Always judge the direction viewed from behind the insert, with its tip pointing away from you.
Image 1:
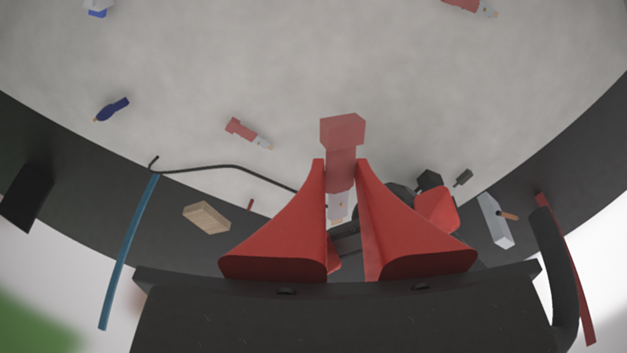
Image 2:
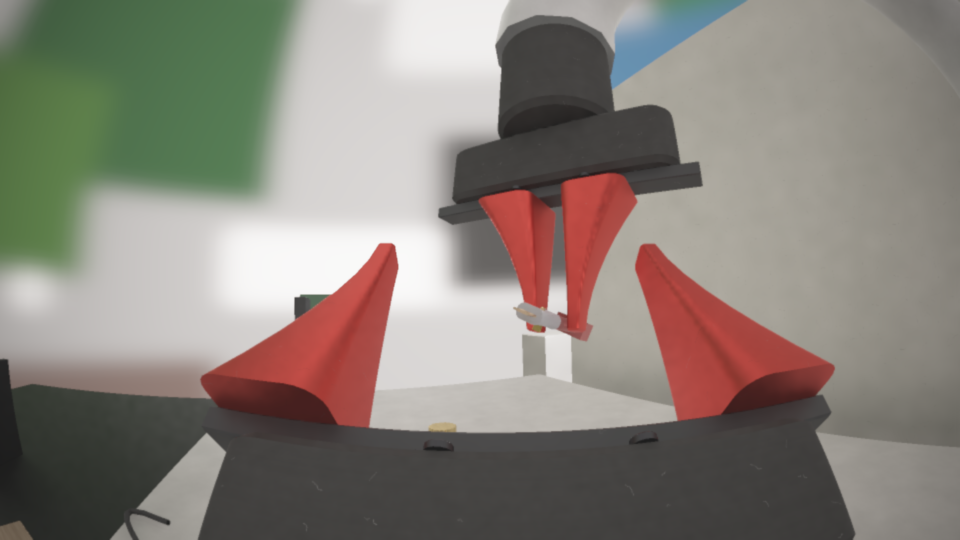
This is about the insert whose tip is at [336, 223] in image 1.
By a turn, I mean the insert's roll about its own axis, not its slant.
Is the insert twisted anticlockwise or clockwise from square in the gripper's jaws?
anticlockwise
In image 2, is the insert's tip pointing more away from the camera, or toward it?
toward
